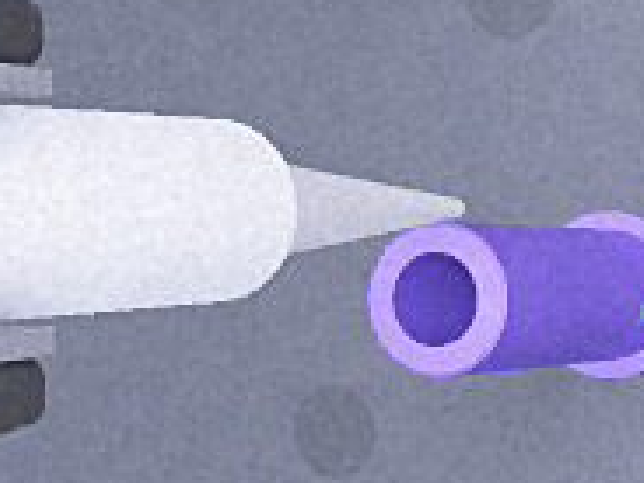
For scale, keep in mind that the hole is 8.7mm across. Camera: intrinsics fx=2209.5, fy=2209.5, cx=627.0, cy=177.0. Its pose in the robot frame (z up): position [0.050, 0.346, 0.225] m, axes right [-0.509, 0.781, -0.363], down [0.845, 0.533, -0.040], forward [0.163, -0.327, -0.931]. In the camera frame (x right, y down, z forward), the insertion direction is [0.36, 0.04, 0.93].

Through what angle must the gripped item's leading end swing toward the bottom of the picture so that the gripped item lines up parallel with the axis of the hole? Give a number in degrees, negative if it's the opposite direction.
2

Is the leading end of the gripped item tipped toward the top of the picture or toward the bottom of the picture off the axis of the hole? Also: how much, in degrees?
2 degrees up

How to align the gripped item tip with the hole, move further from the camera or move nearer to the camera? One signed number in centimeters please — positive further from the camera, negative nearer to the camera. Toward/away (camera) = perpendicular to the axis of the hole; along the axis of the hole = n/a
0.42

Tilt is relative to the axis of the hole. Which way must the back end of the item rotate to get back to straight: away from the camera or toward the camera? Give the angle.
Away from the camera, 2°

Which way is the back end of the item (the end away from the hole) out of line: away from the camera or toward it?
Toward it

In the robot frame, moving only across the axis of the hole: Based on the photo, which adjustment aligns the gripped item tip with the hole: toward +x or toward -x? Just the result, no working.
+x

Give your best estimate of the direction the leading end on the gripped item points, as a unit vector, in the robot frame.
[0.00, -0.05, -1.00]

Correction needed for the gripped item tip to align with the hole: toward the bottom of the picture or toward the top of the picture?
Down

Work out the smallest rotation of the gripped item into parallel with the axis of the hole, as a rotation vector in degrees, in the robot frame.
[3, 0, 0]

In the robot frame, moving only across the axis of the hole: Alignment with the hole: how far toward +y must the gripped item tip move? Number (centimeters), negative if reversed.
0.08

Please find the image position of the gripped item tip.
(456, 207)

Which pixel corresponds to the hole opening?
(435, 299)

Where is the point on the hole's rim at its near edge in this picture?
(478, 300)

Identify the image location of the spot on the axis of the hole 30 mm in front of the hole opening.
(264, 303)

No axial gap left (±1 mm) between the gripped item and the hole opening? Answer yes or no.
No

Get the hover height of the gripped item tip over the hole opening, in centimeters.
0.47

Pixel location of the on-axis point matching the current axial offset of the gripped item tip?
(411, 299)

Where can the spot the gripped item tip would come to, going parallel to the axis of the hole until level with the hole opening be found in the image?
(478, 209)
